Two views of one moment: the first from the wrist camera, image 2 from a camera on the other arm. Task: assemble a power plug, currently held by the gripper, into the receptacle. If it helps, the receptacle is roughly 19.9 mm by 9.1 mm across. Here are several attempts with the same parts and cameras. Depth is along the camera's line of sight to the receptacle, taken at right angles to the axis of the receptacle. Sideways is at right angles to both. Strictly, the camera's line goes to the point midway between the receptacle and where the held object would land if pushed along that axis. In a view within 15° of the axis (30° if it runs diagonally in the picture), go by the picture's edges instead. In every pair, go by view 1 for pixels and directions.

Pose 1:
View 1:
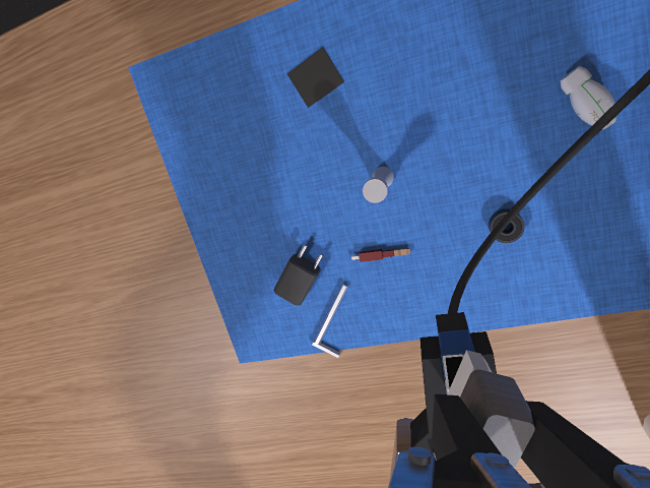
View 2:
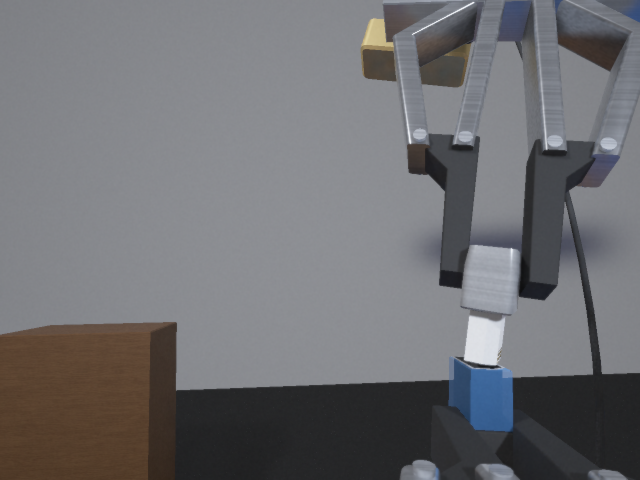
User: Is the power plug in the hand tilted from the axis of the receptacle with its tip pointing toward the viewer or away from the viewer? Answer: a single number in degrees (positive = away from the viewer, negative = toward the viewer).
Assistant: -4

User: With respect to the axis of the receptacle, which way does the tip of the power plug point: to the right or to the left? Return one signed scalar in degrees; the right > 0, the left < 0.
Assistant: -5

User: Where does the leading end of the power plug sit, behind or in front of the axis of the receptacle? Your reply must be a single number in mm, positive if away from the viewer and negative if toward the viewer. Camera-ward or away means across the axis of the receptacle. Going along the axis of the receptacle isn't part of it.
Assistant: -2.4
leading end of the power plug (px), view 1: (468, 375)

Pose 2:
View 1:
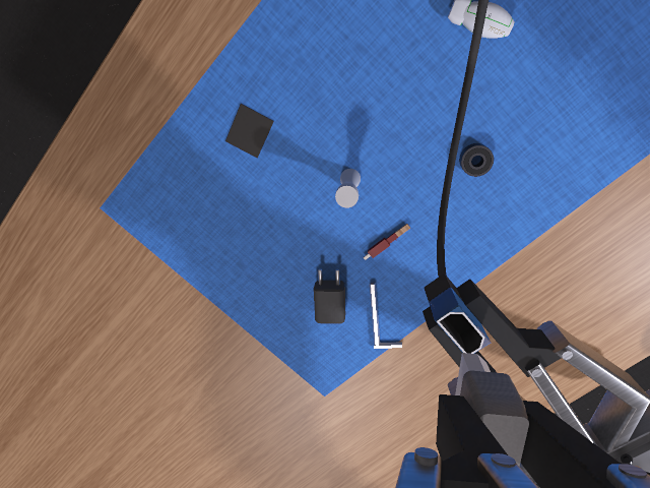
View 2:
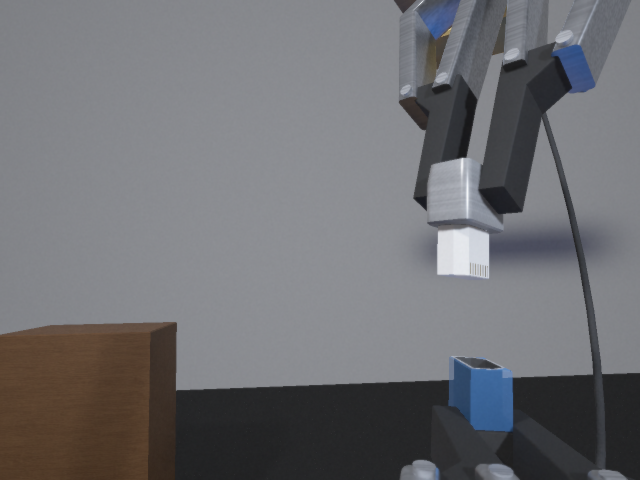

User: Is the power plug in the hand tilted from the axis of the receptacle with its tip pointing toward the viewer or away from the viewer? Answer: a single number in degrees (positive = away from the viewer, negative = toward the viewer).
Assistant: 2

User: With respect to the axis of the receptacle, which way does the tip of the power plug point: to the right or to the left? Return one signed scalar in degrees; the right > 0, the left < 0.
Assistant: 0

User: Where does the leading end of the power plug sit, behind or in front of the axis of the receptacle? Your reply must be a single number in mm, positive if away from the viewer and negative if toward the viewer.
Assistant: 1.2
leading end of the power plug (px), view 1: (470, 377)

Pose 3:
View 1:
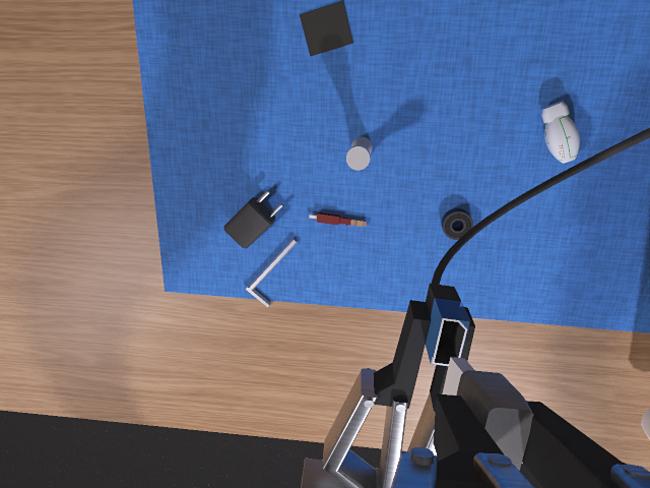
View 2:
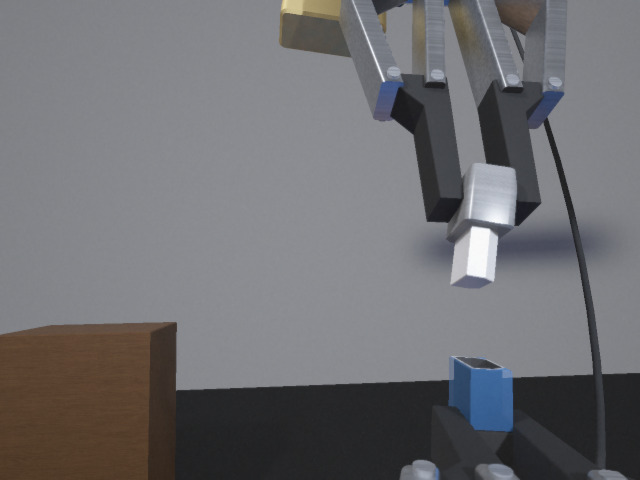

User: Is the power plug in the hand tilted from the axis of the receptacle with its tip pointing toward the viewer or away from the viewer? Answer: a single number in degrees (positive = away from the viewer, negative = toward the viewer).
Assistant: 4

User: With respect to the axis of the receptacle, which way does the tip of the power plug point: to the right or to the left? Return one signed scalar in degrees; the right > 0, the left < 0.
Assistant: -11
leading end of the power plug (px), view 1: (456, 383)
